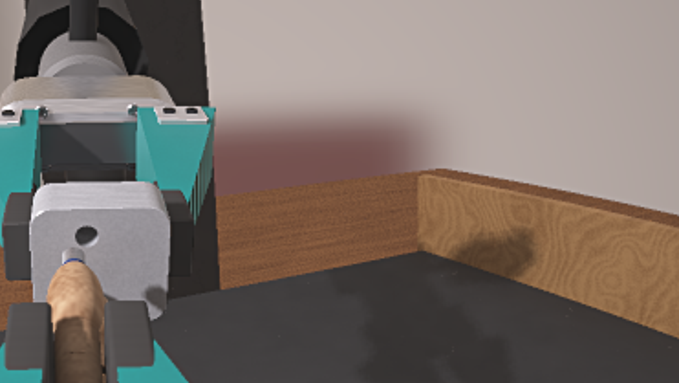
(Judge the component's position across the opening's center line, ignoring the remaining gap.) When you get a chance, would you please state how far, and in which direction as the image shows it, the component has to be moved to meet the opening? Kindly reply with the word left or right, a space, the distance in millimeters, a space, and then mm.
right 3 mm
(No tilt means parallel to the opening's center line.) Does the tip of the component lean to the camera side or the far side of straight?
It leans to the camera side, by 8°.
